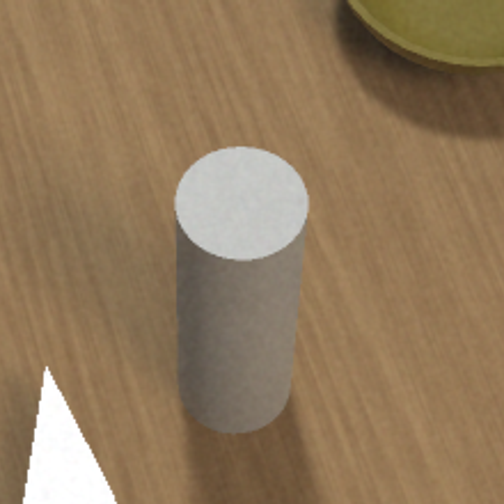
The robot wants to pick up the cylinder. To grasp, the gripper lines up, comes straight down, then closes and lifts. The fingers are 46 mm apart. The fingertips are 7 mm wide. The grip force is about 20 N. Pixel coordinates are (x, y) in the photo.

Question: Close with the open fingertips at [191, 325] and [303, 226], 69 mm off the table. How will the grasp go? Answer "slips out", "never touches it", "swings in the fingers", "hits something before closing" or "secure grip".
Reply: secure grip
